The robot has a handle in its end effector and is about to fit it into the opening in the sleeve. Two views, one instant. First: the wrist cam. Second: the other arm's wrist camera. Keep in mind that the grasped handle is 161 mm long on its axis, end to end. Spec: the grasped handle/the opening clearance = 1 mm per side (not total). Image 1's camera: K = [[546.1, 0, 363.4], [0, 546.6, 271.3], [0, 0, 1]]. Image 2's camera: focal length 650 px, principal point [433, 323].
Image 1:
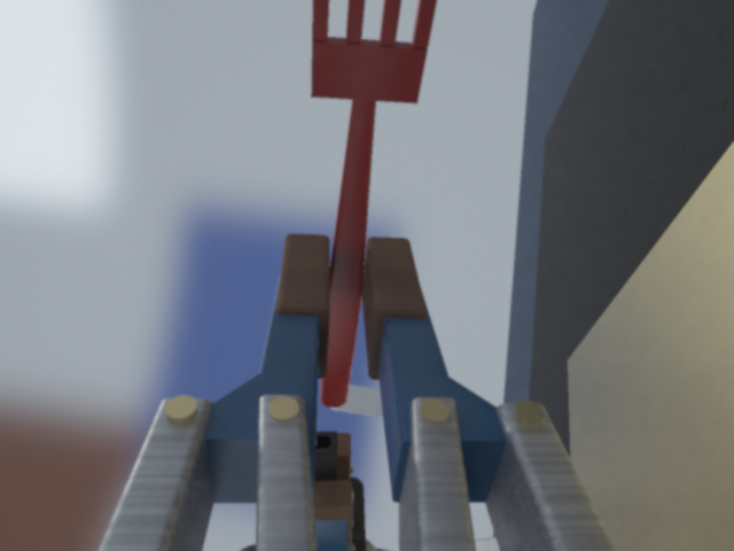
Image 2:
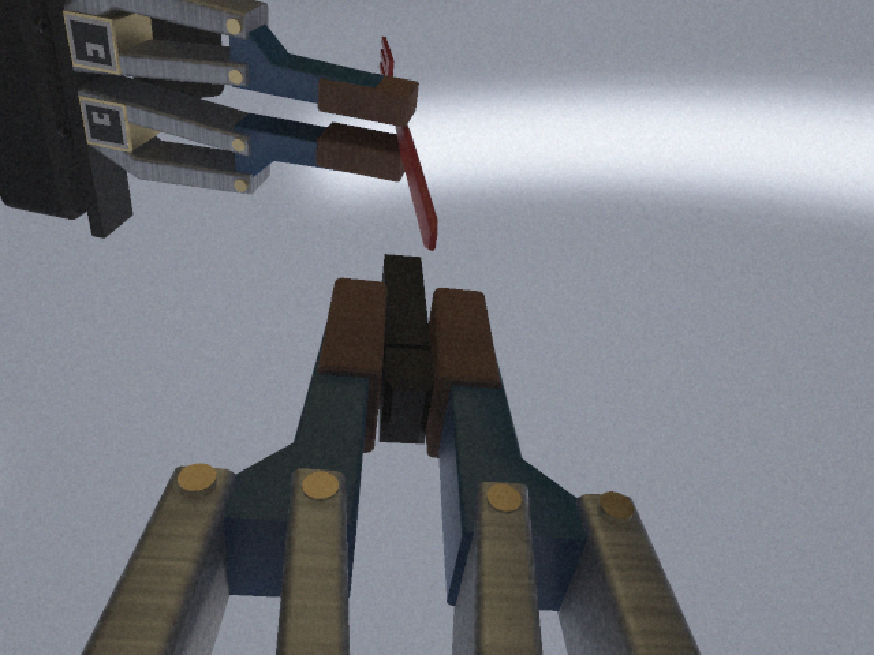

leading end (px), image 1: [332, 405]
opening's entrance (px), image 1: [315, 442]
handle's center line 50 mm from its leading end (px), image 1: [340, 326]
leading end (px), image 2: [433, 241]
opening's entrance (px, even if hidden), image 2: [399, 282]
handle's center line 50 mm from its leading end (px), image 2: [410, 159]
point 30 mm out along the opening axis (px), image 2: [397, 228]
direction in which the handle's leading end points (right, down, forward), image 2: [0.14, 0.60, -0.78]
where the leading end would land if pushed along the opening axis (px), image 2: [436, 262]
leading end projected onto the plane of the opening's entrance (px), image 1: [333, 420]

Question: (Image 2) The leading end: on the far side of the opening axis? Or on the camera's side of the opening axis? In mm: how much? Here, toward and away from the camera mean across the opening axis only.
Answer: camera's side, 4.5 mm

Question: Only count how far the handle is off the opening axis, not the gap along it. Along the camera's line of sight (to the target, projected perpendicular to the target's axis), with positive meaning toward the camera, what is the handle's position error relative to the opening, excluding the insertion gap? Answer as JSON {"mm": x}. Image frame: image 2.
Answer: {"mm": 4.5}

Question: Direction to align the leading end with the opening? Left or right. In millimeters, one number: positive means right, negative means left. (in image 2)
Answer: -9.2

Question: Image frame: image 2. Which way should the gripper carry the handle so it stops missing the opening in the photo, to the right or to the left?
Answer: It should carry it to the left.

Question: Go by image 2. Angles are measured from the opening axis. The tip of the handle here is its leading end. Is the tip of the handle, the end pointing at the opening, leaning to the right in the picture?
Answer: Yes

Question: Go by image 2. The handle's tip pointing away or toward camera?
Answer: away

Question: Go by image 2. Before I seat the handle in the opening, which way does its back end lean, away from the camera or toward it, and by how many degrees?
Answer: Toward the camera, by 4 degrees.
